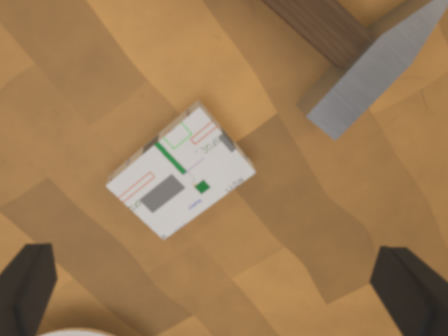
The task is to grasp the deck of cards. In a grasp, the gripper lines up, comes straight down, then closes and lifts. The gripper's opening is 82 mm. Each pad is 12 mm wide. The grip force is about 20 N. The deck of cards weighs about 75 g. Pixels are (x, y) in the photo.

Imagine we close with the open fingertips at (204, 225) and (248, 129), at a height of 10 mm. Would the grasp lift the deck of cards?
No
